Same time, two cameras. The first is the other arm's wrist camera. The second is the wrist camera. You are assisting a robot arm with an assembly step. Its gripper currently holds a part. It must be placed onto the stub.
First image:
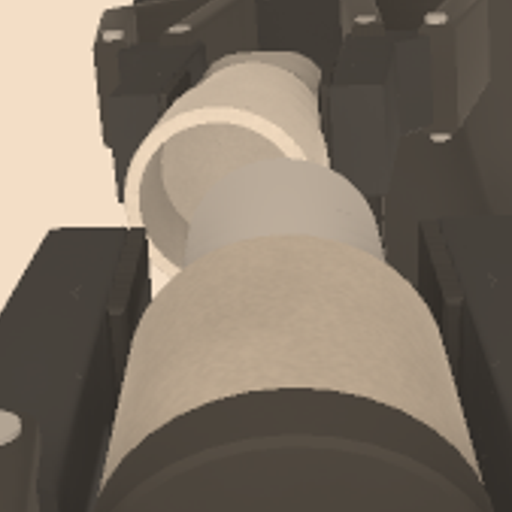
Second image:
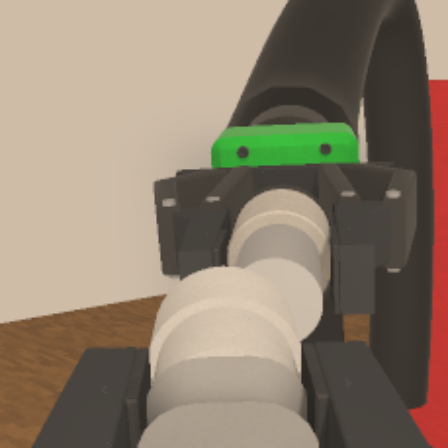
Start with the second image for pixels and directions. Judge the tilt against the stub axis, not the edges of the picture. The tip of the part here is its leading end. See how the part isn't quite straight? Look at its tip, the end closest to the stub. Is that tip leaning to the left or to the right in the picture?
Left
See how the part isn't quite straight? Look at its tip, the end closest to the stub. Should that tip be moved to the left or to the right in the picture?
Right
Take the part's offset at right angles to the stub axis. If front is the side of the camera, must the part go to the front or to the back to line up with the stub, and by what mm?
To the back, 3.2 mm.
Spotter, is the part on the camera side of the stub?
Yes
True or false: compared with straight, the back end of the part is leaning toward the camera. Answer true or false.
true
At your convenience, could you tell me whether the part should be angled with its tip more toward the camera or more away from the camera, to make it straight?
Toward
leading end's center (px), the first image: (220, 203)
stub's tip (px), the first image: (283, 249)
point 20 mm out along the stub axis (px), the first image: (281, 195)
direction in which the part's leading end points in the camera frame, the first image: [-0.08, 0.29, -0.95]
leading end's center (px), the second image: (224, 333)
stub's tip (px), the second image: (275, 303)
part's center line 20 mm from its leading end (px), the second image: (225, 370)
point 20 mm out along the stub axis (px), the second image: (271, 334)
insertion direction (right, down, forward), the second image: [0.08, -0.37, 0.93]
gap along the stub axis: 31.6 mm
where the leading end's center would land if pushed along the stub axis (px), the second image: (237, 285)
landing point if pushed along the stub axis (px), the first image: (211, 290)
